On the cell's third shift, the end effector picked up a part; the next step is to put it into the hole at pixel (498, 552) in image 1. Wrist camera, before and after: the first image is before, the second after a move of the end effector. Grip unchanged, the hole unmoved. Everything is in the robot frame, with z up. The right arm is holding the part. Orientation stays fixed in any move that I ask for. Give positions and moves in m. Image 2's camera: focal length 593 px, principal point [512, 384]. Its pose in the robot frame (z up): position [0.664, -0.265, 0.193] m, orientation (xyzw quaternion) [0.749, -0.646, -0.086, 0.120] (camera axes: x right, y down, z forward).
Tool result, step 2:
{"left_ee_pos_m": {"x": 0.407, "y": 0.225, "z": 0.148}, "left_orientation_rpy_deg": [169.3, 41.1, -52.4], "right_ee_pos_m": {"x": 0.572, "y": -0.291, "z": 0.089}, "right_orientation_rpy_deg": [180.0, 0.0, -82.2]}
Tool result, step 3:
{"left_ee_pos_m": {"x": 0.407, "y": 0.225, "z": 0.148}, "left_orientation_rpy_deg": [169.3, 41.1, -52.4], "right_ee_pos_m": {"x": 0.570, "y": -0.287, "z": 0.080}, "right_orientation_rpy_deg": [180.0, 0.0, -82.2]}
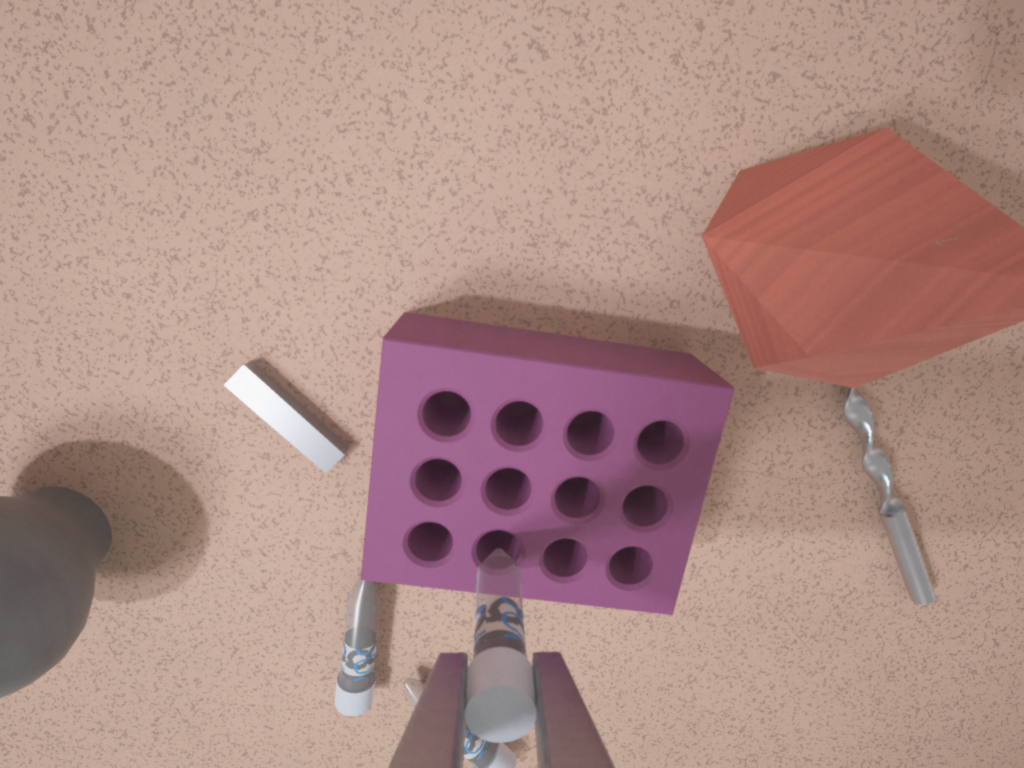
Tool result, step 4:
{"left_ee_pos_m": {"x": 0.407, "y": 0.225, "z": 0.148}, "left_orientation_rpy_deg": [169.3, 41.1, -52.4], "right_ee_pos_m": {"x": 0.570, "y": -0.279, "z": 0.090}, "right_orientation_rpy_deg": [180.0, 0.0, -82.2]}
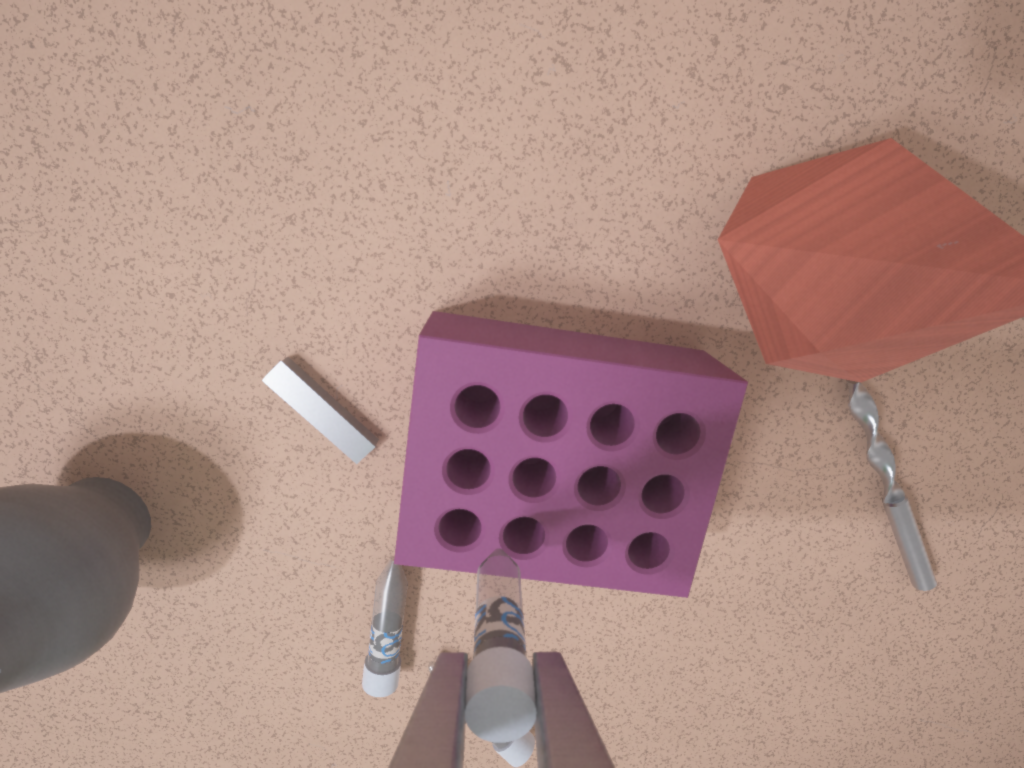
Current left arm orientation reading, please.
[169.3, 41.1, -52.4]
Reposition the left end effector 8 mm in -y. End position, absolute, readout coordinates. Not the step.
{"x": 0.407, "y": 0.217, "z": 0.148}
